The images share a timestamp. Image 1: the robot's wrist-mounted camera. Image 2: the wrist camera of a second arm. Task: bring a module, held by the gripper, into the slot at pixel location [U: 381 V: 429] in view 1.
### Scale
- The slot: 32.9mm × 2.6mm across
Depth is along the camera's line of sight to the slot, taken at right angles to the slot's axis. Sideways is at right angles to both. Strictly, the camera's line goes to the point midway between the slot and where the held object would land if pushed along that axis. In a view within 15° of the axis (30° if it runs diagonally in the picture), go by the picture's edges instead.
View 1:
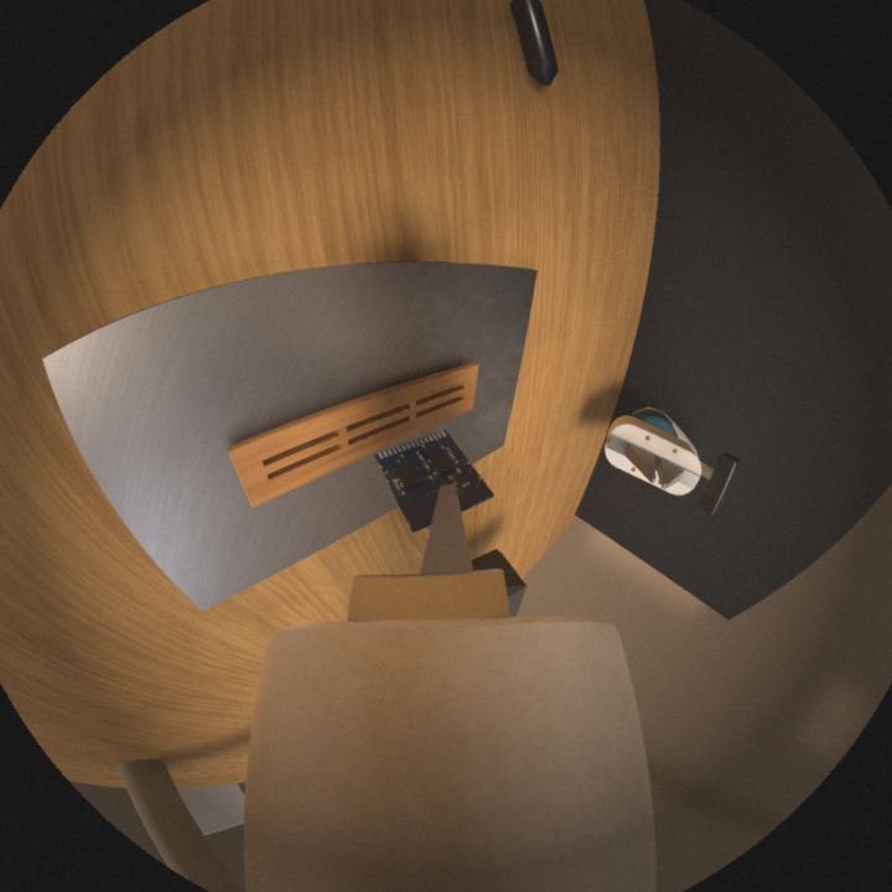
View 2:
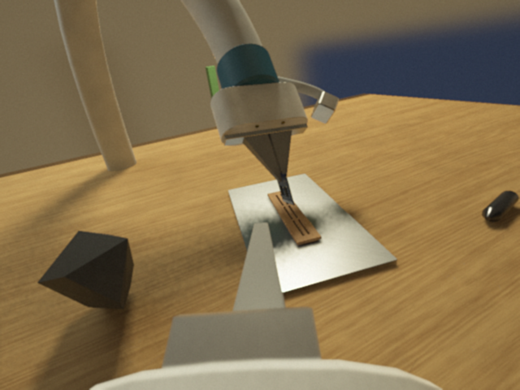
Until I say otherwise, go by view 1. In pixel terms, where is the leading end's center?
[410, 442]

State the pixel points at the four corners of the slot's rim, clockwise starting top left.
[348, 440], [410, 415], [410, 420], [349, 445]

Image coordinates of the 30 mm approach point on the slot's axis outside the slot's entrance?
[424, 464]

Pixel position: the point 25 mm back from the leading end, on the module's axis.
[437, 485]

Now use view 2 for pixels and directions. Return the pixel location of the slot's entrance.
[288, 212]

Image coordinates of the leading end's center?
[288, 203]

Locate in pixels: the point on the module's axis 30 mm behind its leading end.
[282, 180]

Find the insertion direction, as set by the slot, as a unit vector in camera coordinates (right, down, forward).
[0.12, 0.88, 0.46]

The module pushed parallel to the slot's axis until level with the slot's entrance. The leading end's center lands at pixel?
[289, 214]

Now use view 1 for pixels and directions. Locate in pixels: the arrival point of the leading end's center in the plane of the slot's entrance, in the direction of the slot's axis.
[388, 425]

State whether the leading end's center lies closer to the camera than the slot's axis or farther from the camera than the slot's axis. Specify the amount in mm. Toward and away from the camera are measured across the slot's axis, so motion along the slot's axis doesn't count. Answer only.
Farther, 2.3 mm

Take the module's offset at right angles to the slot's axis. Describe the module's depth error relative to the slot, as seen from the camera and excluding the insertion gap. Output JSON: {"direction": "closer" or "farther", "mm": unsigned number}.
{"direction": "farther", "mm": 2.3}

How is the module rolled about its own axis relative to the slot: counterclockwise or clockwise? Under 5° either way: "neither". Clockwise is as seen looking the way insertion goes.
Counterclockwise

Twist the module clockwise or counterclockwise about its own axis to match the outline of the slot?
Clockwise

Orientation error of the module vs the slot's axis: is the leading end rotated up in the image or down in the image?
Up

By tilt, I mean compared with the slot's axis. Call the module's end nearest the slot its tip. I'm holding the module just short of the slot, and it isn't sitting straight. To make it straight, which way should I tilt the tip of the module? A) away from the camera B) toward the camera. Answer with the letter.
B
